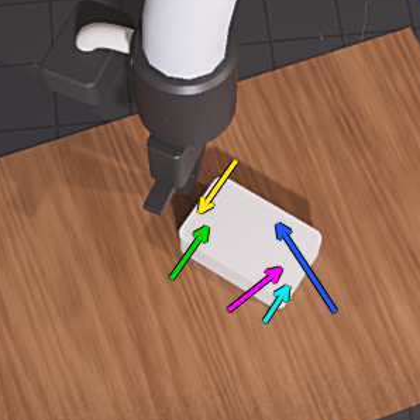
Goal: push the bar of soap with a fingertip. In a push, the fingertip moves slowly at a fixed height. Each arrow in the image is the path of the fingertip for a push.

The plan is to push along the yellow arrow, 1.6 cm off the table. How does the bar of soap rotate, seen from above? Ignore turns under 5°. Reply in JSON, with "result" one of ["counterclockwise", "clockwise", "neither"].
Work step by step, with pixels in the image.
The push goes from [235, 161] to [200, 211].
In the image, it goes mostly down.
The center of mass is at [249, 242].
The push's line passes left of the center of mass.
Pushing down, left of the center of mass, turns it counterclockwise.
Answer: {"result": "counterclockwise"}
